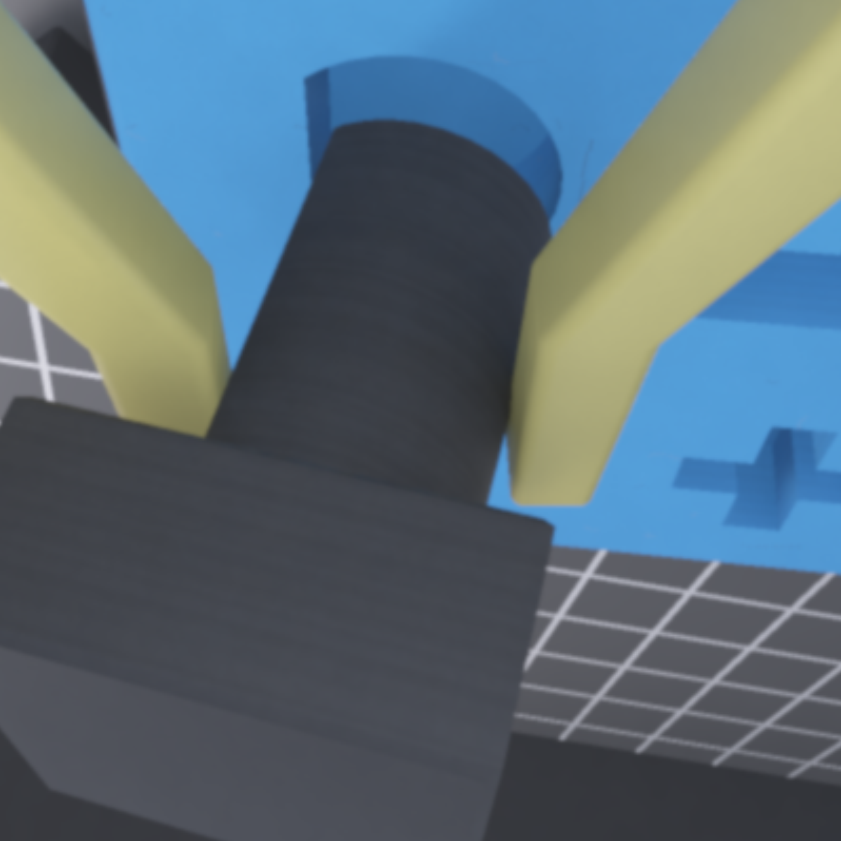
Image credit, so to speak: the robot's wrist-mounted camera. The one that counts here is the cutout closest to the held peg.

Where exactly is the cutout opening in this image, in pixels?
(404, 181)
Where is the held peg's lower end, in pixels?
(416, 220)
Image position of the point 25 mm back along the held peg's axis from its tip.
(358, 389)
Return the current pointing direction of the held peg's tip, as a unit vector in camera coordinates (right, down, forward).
[0.28, -0.81, 0.52]
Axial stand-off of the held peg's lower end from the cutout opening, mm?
2.5 mm
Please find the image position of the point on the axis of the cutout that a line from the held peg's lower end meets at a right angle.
(402, 197)
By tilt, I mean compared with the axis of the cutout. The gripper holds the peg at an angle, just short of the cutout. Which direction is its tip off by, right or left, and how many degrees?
Right, 9 degrees
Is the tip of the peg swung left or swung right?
It's swung right.
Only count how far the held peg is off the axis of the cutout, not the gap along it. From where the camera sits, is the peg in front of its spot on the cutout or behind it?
behind
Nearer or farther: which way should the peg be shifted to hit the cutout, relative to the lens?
Nearer
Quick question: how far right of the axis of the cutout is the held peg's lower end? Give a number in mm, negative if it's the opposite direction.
+2.0
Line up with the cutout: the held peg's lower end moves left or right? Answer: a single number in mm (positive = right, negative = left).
-2.0
